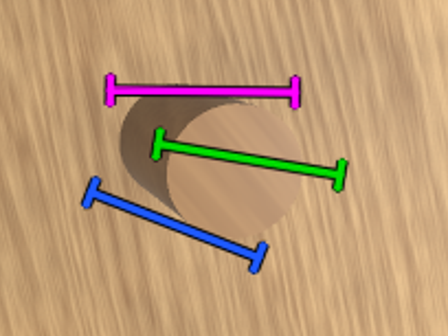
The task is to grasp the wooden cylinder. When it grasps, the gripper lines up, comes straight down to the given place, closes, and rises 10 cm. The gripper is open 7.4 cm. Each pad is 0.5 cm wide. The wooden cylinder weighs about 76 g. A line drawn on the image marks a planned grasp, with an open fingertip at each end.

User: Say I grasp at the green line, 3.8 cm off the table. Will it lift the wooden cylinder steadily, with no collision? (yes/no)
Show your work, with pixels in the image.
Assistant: Open fingertips: (158, 144) and (340, 175)
Way in: a finger hits the wooden cylinder at (175, 161).
Answer: no
